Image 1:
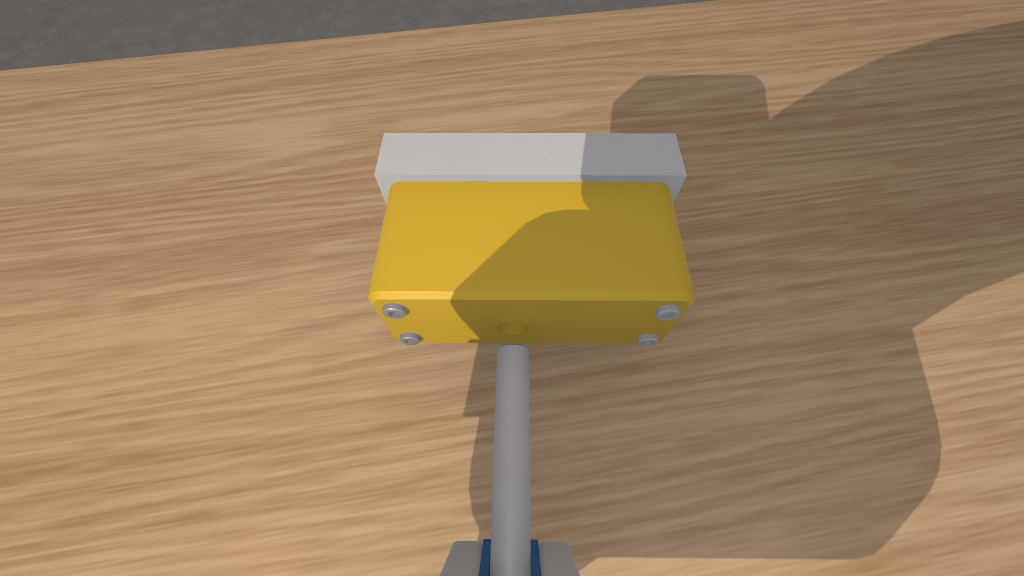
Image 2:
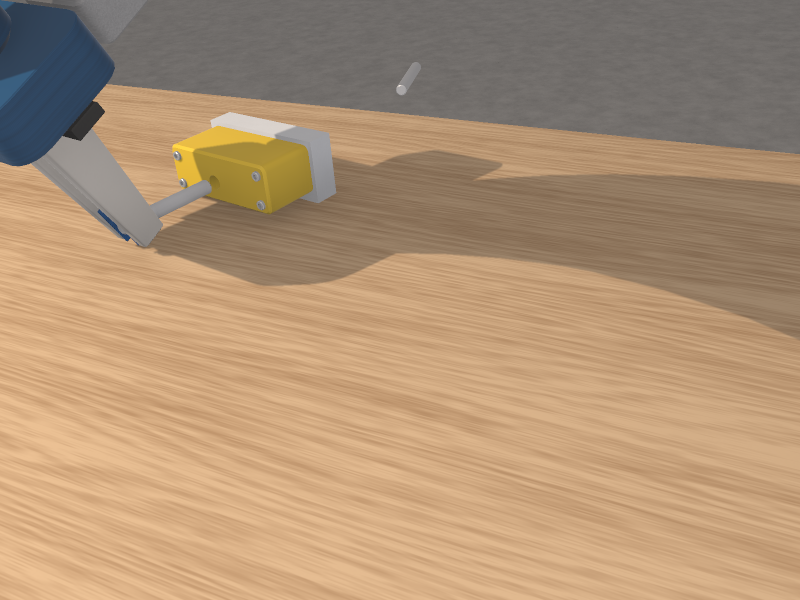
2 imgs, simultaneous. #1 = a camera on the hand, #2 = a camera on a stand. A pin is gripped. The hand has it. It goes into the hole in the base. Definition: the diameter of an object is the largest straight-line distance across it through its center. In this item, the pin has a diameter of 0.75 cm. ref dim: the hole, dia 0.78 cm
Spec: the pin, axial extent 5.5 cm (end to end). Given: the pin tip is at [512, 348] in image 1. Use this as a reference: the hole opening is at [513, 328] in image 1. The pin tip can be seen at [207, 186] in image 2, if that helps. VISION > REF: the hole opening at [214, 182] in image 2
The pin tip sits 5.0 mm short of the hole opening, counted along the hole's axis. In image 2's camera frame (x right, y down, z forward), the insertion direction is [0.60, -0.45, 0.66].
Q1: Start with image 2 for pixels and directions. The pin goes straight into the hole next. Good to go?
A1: Yes. It's lined up and straight, so slide it straight in.
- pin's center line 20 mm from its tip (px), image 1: [511, 437]
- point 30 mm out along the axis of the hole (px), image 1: [512, 462]
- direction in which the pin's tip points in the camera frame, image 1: [0.01, -0.87, 0.49]
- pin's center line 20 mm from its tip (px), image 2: [177, 200]
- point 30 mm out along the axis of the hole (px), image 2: [170, 204]
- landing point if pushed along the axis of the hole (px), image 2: [214, 182]
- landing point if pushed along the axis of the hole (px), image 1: [513, 328]
